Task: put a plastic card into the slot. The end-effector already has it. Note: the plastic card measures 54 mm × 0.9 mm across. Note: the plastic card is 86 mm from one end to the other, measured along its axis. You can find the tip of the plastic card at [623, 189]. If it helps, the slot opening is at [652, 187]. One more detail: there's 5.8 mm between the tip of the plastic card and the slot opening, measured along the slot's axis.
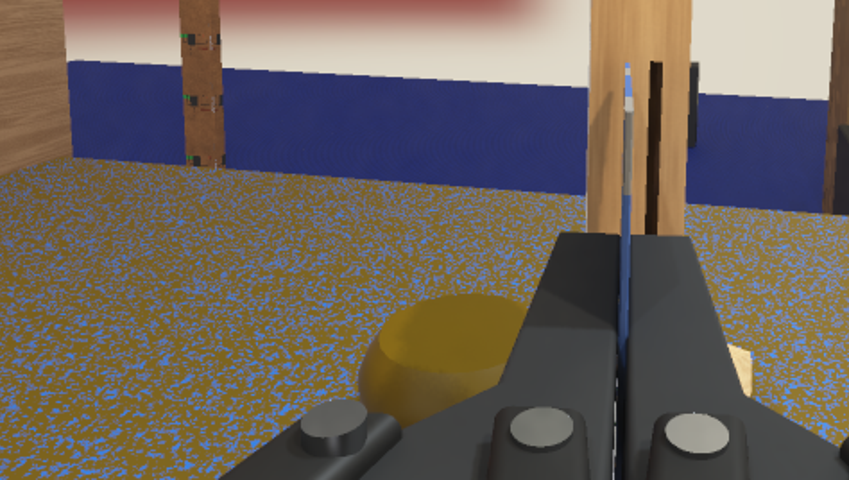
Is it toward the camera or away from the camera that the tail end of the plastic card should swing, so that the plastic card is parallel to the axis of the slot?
away

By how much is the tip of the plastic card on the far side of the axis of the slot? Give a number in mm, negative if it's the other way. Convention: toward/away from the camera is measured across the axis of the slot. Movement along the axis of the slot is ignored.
-1

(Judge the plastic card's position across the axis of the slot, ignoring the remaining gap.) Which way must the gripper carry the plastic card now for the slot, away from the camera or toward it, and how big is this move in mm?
Away from the camera, 1 mm.

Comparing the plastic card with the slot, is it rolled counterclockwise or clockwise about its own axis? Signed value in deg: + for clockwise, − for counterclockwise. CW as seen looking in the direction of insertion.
0
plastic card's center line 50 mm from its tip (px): [623, 265]
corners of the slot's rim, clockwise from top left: [650, 61], [663, 61], [654, 308], [642, 308]
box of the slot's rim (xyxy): [642, 61, 663, 308]
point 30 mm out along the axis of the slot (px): [656, 239]
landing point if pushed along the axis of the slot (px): [624, 181]
